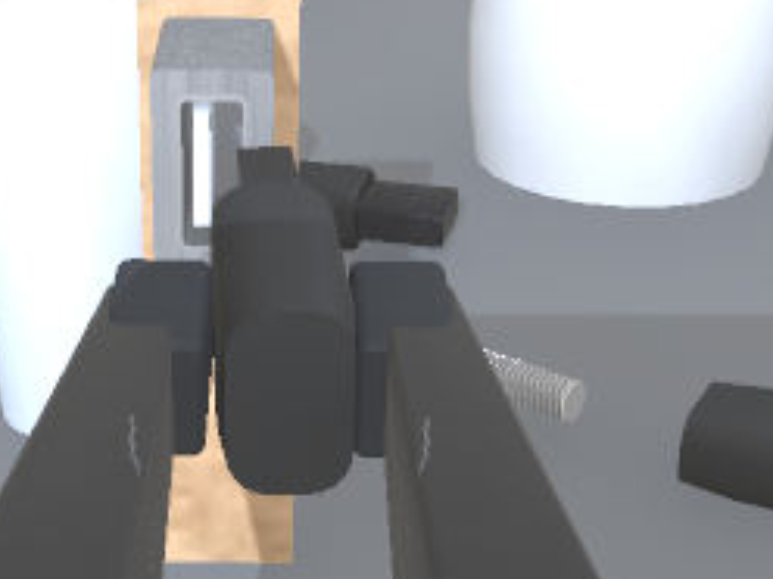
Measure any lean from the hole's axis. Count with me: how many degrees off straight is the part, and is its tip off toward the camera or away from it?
2 degrees, away from the camera.

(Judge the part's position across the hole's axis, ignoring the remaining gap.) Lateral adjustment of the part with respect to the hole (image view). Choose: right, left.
Left

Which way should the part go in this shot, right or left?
It should go left.

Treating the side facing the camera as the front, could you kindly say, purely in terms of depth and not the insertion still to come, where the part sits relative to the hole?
Behind it

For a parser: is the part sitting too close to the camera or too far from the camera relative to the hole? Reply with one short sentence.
It is too far from the camera.

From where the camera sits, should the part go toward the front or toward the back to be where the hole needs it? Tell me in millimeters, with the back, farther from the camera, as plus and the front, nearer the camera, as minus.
-3.2 mm

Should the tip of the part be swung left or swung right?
It should be swung right.

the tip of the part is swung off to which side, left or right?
left
